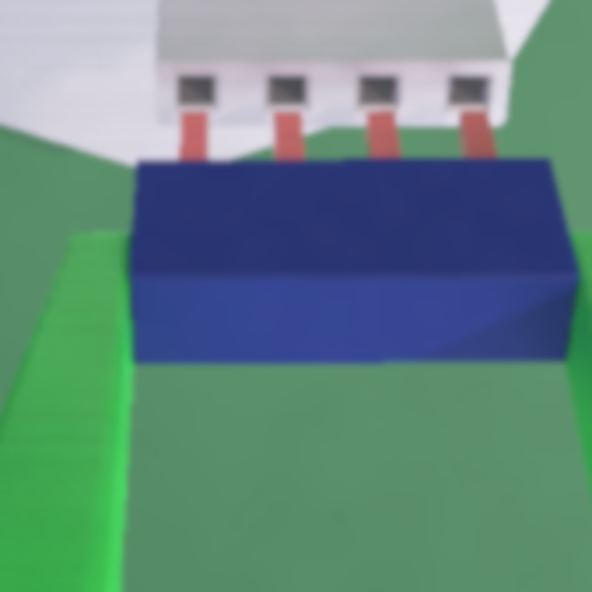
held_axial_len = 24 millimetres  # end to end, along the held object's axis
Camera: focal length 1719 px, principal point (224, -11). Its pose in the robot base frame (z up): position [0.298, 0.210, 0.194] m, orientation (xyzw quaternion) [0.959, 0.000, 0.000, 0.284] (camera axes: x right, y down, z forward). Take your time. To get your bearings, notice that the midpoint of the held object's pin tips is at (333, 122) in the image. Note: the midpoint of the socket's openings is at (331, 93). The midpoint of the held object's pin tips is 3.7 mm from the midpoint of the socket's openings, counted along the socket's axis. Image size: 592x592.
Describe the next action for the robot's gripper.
It's lined up and straight, so slide it straight in.
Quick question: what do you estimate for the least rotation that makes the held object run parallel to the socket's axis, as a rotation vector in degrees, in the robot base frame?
[0, 0, 0]
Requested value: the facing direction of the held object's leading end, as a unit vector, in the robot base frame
[0.00, 0.00, -1.00]
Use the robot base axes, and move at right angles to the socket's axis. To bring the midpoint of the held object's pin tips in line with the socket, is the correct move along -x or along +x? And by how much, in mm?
0.0 mm
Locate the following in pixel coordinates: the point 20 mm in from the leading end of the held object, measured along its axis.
(348, 281)
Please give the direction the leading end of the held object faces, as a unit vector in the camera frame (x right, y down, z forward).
[0.00, -0.54, 0.84]
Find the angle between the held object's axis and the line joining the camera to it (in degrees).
37.5 degrees
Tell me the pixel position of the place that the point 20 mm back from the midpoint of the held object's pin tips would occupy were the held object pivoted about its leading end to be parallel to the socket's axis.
(347, 281)
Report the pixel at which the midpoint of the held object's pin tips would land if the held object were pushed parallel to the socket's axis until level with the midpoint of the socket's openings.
(331, 96)
